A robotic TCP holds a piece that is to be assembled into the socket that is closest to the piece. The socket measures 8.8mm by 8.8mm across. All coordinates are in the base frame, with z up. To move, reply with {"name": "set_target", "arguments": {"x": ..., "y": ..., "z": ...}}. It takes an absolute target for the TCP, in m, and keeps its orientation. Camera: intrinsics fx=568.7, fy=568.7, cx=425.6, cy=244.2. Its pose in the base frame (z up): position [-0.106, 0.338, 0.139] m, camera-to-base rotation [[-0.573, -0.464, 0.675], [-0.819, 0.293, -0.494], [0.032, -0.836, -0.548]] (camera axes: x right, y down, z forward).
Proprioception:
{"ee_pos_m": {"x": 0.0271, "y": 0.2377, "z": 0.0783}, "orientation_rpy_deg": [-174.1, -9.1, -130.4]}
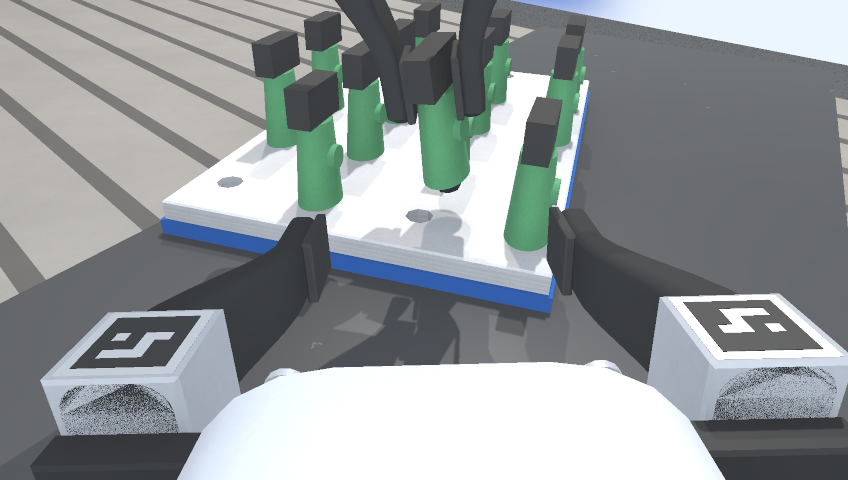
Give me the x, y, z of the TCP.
{"x": 0.0271, "y": 0.2377, "z": 0.0783}

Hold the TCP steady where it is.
{"name": "set_target", "arguments": {"x": 0.0271, "y": 0.2377, "z": 0.0783}}
